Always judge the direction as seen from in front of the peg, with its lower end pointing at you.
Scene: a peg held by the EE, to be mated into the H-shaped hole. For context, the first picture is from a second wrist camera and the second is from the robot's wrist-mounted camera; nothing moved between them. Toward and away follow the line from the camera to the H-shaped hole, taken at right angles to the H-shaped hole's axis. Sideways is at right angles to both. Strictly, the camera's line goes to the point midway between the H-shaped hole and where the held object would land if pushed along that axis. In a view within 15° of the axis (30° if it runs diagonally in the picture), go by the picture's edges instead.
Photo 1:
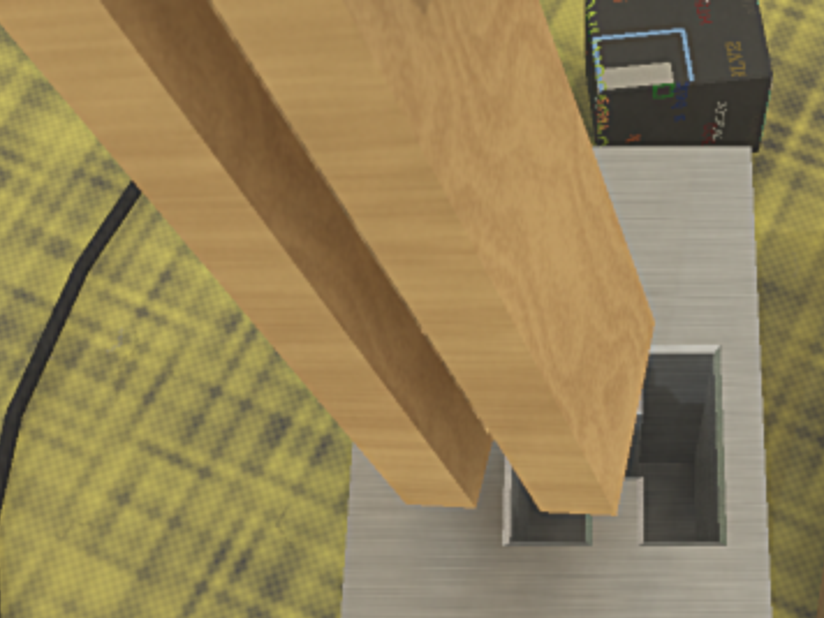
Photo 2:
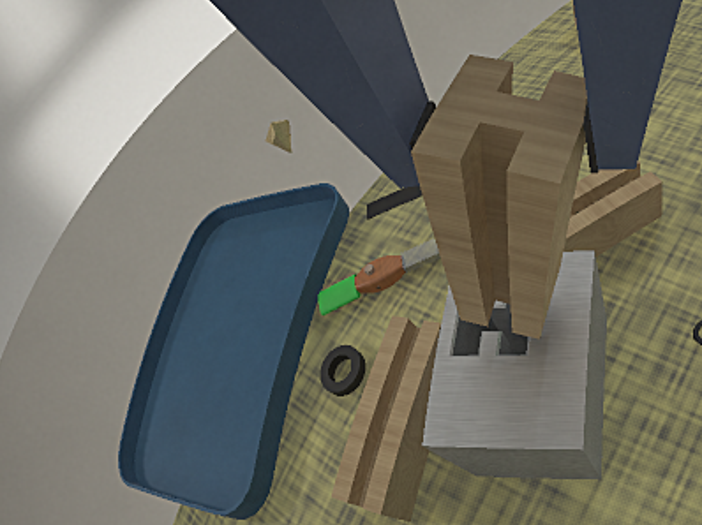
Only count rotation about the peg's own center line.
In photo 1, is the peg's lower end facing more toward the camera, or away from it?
Away
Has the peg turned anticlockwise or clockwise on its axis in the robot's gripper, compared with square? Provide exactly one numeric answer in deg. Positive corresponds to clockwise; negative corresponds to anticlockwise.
-11
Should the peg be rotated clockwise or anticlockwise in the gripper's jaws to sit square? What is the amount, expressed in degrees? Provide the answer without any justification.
11° clockwise
